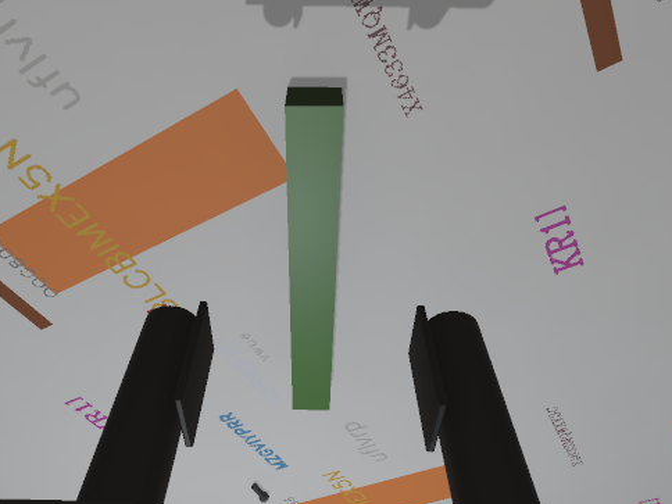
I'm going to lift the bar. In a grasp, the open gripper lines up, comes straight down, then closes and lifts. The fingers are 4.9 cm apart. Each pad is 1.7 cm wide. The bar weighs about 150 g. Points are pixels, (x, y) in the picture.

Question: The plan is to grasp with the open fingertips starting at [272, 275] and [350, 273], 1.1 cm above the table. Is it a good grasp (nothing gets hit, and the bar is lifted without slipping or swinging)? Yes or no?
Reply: Yes
